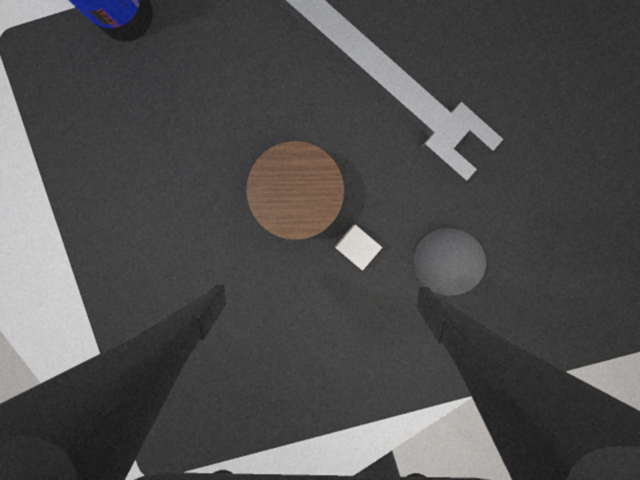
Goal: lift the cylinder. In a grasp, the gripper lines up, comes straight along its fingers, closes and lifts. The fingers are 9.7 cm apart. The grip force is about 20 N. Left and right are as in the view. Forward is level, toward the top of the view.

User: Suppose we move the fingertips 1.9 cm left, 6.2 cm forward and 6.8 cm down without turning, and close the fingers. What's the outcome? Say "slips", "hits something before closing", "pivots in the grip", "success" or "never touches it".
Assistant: success

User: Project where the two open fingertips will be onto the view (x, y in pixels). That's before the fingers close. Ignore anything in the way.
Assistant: (231, 189) and (361, 190)

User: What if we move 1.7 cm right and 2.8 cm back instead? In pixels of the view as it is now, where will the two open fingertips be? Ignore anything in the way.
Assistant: (259, 349) and (449, 352)

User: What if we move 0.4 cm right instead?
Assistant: (233, 294) and (425, 297)

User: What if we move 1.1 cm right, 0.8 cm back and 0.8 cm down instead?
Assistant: (251, 305) and (431, 307)

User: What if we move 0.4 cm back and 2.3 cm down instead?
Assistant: (239, 290) and (403, 292)

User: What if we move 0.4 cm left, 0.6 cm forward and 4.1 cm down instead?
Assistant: (241, 269) and (389, 271)
